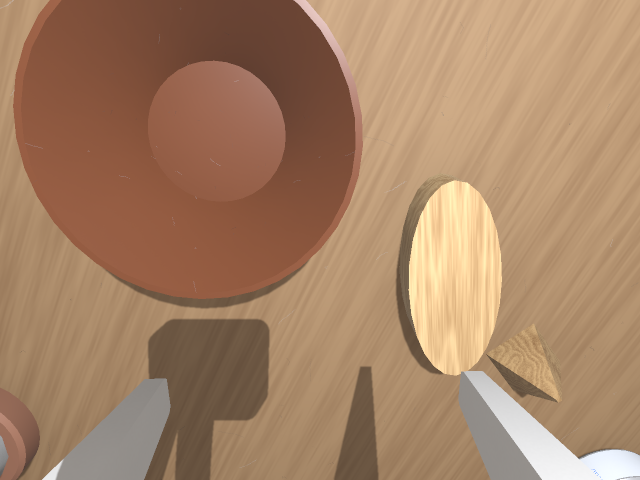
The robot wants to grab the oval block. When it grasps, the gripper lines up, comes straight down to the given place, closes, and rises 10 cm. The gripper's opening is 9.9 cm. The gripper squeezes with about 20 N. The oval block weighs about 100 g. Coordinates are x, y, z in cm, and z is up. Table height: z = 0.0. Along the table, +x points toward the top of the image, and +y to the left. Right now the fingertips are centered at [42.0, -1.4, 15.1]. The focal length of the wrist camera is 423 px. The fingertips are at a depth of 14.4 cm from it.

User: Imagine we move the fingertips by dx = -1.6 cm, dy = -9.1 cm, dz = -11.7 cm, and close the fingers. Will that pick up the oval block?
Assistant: No.

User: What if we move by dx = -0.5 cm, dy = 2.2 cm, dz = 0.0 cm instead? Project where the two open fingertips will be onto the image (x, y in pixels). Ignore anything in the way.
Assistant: [103, 405] and [393, 397]

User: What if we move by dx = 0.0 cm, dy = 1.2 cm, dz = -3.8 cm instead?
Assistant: [169, 335] and [402, 330]

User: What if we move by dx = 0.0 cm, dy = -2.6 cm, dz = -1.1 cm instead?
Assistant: [249, 371] and [518, 365]

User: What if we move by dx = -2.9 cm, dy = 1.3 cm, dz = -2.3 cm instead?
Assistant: [162, 416] and [403, 410]

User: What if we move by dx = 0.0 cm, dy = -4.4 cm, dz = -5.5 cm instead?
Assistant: [302, 315] and [513, 310]

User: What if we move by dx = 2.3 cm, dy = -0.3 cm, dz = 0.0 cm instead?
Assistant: [170, 333] and [475, 326]

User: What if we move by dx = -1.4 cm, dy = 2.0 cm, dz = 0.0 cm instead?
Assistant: [115, 428] and [399, 421]

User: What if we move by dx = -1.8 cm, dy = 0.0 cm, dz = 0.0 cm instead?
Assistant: [174, 437] and [454, 429]
